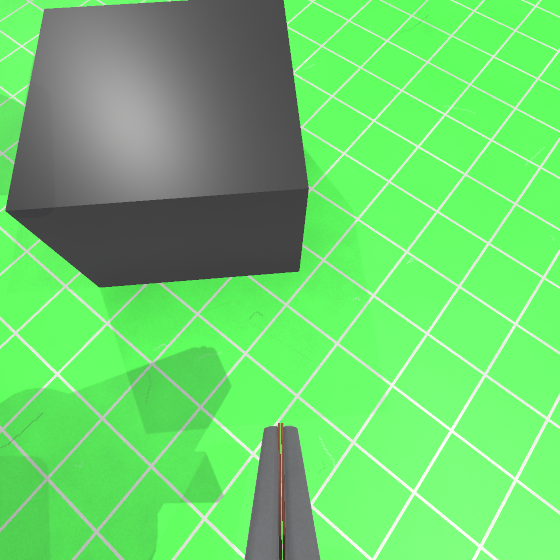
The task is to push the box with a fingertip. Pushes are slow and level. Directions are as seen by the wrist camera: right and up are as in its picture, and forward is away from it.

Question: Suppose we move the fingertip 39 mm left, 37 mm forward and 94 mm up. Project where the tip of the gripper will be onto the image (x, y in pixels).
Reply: (186, 171)

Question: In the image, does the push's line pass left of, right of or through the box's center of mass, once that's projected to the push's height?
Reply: Through it

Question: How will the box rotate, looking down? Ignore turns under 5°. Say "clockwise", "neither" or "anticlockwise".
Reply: neither

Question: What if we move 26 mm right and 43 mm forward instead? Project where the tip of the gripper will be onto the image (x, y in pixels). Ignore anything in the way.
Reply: (340, 397)

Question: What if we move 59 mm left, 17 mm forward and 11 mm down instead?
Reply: (116, 450)

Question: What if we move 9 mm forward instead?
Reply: (280, 427)
